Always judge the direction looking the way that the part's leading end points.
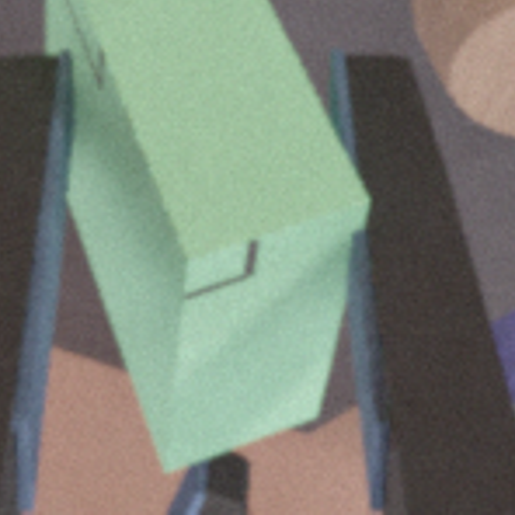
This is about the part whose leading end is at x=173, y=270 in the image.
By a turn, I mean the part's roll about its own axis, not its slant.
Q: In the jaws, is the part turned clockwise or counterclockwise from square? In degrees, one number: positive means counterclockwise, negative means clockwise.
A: 21
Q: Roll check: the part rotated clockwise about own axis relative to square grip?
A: No
